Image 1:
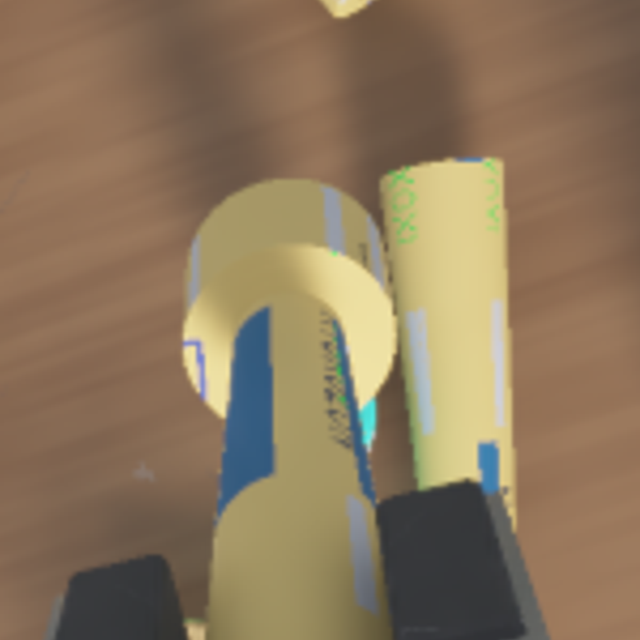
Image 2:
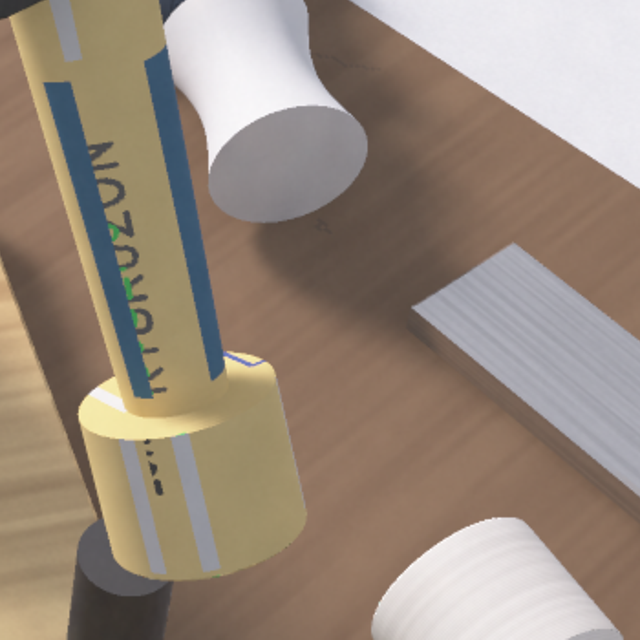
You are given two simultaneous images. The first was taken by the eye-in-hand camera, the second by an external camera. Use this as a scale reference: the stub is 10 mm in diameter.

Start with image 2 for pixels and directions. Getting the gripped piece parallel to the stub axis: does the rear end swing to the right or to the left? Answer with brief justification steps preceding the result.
Leading end at (209, 533)
50 mm back along its center line: (89, 29)
If it were straight, that would be at (279, 157)
The difference has a component of 213.7 px to the left
At about 12.07 px/mm, that's 213.7 / 12.07 = 17.7 mm
Its rear end leans asin(17.7 / 50) = 21° that way, so its leading end points to the right
=> right

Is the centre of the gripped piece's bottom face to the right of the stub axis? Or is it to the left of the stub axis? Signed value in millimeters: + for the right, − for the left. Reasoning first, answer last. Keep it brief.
Leading end at (209, 533), stub at (127, 554)
Gap along the axis ≈ 15.2 mm
Pushed straight on, it lands at (192, 625)
Its miss has a component of 75.9 px to the right
Scale that way ≈ 10.18 px/mm
Offset = 75.9 / 10.18 = 7.5 mm
=> 7.5

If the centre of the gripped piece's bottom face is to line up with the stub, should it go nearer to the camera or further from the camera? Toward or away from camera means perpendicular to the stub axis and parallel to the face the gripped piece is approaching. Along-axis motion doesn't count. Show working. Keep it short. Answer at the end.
Leading end at (209, 533), stub at (127, 554)
Gap along the axis ≈ 15.2 mm
Pushed straight on, it lands at (192, 625)
Its miss has a component of 57.2 px nearer to the camera
Scale that way ≈ 8.29 px/mm
Offset = 57.2 / 8.29 = 6.9 mm
=> further

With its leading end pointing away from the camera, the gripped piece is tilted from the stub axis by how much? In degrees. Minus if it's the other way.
-26
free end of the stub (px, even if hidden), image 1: (307, 391)
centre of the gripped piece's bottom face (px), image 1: (285, 271)
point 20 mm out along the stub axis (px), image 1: (304, 375)
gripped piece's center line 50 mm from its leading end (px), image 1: (298, 562)
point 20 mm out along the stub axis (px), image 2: (145, 430)
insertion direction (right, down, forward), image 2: [0.00, 0.70, 0.72]
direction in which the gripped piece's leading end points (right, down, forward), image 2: [0.25, 0.93, 0.28]
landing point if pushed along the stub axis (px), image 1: (289, 291)
